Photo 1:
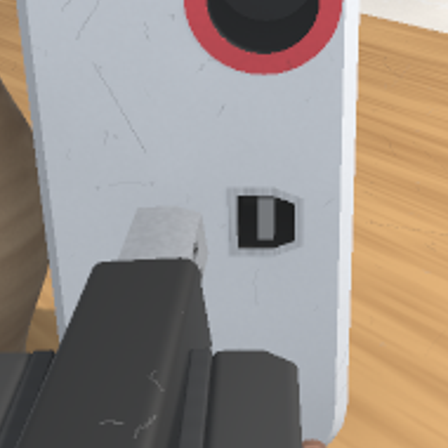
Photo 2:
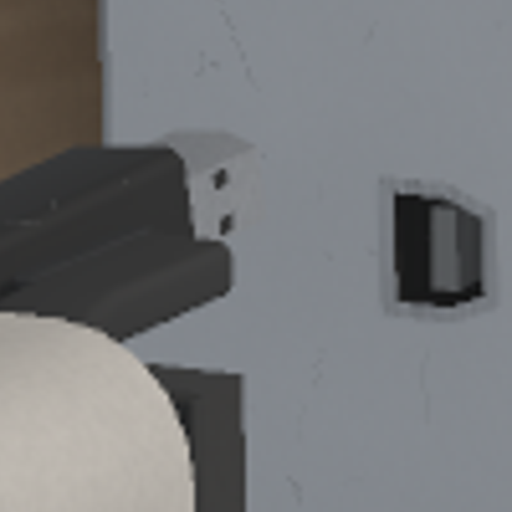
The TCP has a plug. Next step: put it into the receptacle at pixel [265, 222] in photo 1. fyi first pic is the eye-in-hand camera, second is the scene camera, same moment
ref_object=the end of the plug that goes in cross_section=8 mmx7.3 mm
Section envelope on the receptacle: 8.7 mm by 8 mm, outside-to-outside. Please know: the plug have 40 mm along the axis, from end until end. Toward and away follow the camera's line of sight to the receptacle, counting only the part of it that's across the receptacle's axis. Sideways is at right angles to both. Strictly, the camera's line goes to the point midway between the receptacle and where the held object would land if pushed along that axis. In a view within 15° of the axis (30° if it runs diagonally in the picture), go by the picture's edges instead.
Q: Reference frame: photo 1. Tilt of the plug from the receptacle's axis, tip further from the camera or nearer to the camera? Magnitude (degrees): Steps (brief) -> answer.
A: If it were straight, the plug would be seen about 34° from end-on
It's seen about 37° from end-on
Its rear end leans 37 - 34 = 3° further from the camera, so its tip points nearer to the camera
Answer: nearer, 3 deg
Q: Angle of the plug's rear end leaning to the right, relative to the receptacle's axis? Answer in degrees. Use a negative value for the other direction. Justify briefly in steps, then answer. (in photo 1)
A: Tip at [174, 233]
20 mm back along its center line: [136, 363]
If it were straight, that would be at [144, 356]
The difference has a component of 7.8 px to the left
At about 10.83 px/mm, that's 7.8 / 10.83 = 0.7 mm
Its rear end leans asin(0.7 / 20) = 2° that way, so its tip points to the right
Answer: -2
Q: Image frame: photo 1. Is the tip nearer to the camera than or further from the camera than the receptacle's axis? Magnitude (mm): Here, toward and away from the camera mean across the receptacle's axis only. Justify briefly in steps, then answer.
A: Photo 1: tip at [174, 233], receptacle at [265, 222]
Photo 2: tip at [224, 180], receptacle at [439, 252]
Let g be the gap along the axis, d the offset away from photo 1's camera, and s the offset to the right in photo 1
s ≈ -11.3 mm
In photo 1 it looks 1.8 mm out along the axis: 0.54 g + 0.84 d + 0.08 s = 1.8
In photo 2 it looks -12.1 mm across the axis (down is positive): 0.8 d + 0.6 s = -12.1
Solving: g = 15.4 mm, d = -6.6 mm
Answer: nearer, 6.6 mm
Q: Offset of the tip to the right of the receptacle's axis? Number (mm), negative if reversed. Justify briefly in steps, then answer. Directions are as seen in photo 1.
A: Tip at [174, 233], receptacle at [265, 222]
Gap along the axis ≈ 15.4 mm
Pushed straight in, it lands at [189, 169]
Its miss has a component of 82.2 px to the left
Scale that way ≈ 7.3 px/mm
Offset = 82.2 / 7.3 = 11.3 mm
Answer: -11.3
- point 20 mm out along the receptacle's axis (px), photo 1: [261, 318]
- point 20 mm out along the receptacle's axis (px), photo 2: [312, 315]
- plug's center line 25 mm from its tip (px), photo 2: [38, 272]
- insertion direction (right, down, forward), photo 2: [0.46, -0.07, 0.88]
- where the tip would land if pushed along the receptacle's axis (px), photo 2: [323, 136]
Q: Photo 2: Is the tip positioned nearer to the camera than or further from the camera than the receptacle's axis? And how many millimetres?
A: further, 5.3 mm
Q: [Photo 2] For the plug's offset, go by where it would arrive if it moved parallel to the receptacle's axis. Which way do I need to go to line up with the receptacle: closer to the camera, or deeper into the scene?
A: Closer to the camera.
